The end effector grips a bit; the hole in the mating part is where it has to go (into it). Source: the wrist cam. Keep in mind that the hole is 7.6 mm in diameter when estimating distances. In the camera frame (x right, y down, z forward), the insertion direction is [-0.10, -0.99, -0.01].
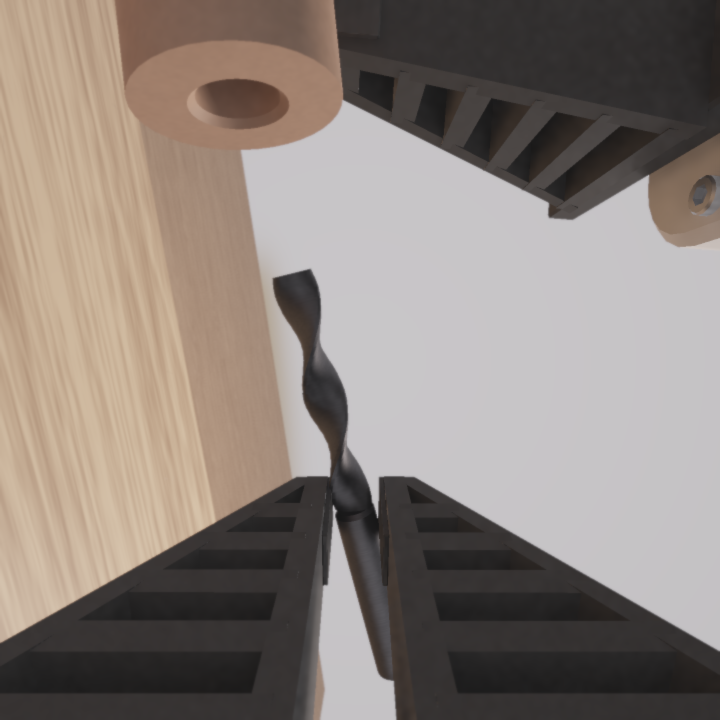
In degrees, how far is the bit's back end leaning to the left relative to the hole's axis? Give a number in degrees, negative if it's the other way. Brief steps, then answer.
Leading end at (291, 273)
50 mm back along its center line: (373, 581)
If it were straight, that would be at (328, 626)
The difference has a component of 53.5 px to the right
At about 6.66 px/mm, that's 53.5 / 6.66 = 8.0 mm
Its back end leans asin(8.0 / 50) = 9° that way, so its leading end points to the left
Answer: -9

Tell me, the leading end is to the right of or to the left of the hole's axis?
Right

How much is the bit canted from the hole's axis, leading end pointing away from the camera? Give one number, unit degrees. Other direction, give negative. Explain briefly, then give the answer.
If it were straight, the bit would be seen about 80° from end-on
It's seen about 90° from end-on
Its back end leans 90 - 80 = 10° further from the camera, so its leading end points nearer to the camera
Answer: -10

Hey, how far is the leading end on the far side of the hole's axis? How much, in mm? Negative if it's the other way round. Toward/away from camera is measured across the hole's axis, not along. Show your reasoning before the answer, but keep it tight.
Leading end at (291, 273), hole at (239, 106)
Gap along the axis ≈ 11.2 mm
Pushed straight in, it lands at (283, 192)
Its miss has a component of 84.5 px further from the camera
Scale that way ≈ 3.49 px/mm
Offset = 84.5 / 3.49 = 24.2 mm
Answer: 24.2
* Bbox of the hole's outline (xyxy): [195, 83, 281, 125]
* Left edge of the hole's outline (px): (196, 107)
